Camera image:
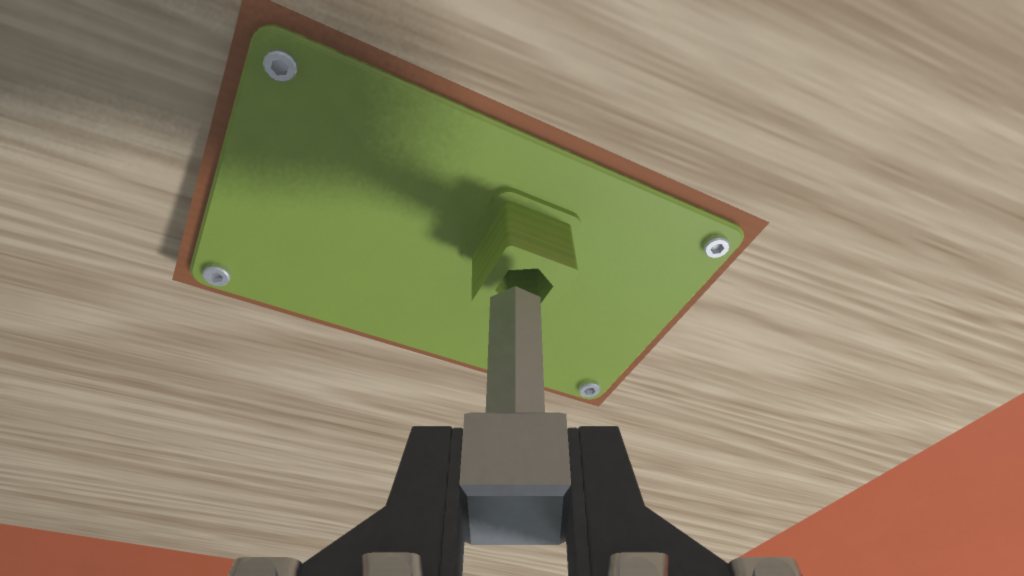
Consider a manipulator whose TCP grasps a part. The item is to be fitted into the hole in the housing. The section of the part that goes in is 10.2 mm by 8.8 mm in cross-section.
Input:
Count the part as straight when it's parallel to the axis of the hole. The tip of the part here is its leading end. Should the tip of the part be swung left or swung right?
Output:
It should be swung left.
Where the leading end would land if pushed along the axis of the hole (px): (513, 278)
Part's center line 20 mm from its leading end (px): (515, 392)
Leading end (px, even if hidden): (515, 305)
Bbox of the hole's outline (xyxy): [496, 268, 551, 307]
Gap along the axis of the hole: 7.3 mm
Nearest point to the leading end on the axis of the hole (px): (526, 315)
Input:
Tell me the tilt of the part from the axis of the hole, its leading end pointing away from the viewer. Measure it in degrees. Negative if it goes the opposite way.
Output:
2
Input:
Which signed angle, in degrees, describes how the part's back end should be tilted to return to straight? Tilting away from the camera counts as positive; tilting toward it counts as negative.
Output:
+2°
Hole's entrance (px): (524, 288)
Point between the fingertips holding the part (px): (515, 455)
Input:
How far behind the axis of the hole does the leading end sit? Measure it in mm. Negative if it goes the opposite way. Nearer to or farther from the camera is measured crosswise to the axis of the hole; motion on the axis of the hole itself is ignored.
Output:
-2.7
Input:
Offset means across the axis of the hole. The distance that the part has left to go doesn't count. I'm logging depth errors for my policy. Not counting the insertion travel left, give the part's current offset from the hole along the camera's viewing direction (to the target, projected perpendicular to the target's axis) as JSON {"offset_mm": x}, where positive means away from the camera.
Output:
{"offset_mm": -2.7}
